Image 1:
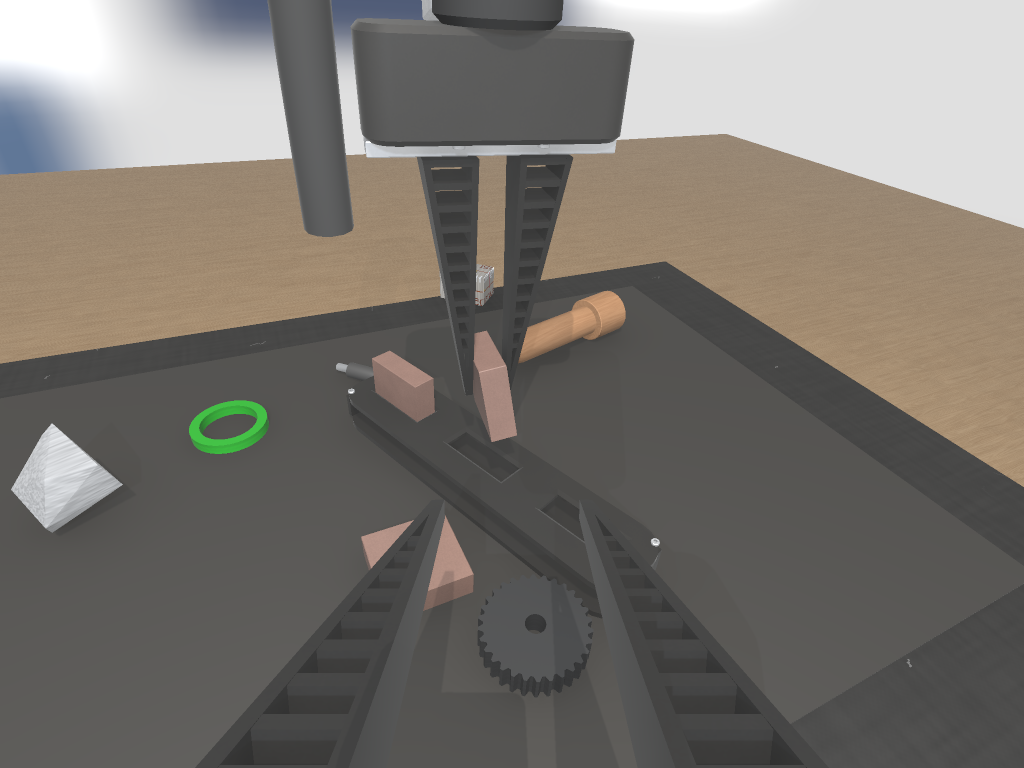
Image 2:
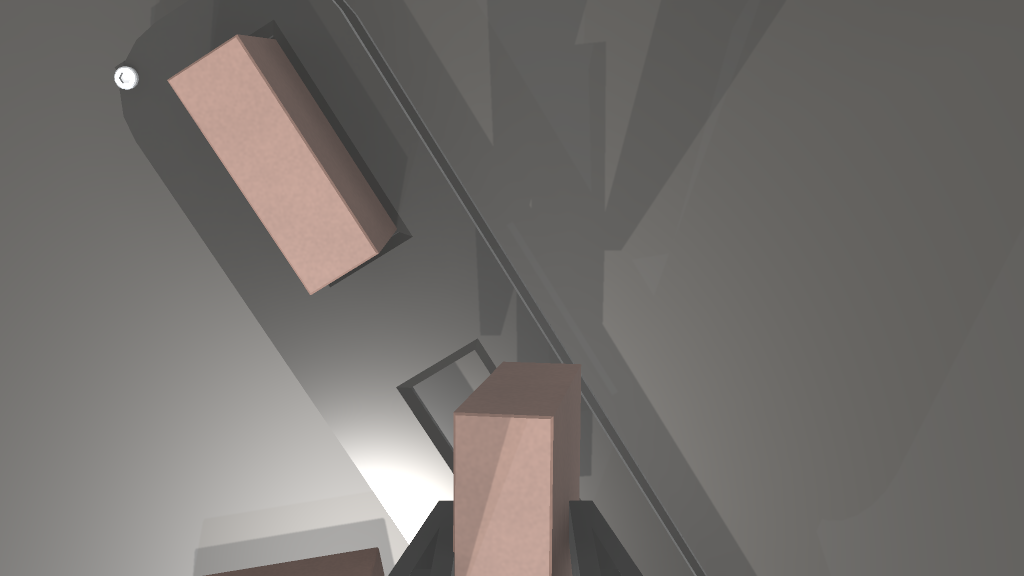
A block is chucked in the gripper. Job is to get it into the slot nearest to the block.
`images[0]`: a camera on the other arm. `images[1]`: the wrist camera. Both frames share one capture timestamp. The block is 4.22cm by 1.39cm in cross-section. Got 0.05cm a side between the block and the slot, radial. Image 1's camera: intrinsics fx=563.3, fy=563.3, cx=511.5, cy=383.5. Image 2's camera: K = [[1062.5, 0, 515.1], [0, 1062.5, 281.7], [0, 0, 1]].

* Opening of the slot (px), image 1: (482, 453)
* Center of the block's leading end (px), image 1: (494, 417)
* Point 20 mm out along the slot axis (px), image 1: (483, 426)
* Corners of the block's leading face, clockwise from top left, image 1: (474, 401), (497, 395), (517, 435), (491, 442)
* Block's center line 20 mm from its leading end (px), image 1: (489, 387)
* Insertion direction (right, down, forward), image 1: [-0.05, 0.81, 0.58]
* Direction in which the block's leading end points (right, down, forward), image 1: [0.13, 0.84, 0.53]
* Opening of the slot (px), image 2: (500, 460)
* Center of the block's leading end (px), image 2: (541, 479)
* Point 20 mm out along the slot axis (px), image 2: (498, 500)
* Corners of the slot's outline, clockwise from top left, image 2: (410, 390), (474, 352), (588, 529), (525, 564)
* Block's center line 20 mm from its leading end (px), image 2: (525, 513)
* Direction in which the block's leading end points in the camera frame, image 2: [0.15, -0.09, 0.98]
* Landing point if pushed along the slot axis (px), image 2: (538, 439)
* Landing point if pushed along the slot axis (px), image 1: (493, 446)

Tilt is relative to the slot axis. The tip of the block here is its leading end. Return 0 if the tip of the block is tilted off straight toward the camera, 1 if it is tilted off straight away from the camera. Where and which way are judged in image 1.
0

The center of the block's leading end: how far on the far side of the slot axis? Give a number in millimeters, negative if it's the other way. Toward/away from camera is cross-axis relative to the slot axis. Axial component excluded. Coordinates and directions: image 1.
6.3

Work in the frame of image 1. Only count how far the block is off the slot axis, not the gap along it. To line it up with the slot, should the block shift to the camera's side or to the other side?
the camera's side

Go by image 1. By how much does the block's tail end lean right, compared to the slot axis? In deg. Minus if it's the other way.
-9.8

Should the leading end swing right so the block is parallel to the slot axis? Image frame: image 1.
No

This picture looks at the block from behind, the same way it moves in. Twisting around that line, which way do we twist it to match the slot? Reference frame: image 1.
Counterclockwise.

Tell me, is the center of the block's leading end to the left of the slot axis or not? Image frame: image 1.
No

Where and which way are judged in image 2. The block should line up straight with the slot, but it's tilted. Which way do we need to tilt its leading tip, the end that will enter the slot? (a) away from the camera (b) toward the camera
b

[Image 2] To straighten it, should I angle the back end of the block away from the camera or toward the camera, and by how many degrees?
Away from the camera, 6.0 degrees

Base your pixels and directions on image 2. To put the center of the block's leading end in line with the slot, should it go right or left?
Left

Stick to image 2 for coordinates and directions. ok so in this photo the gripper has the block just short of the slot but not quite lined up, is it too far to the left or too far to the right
too far to the right
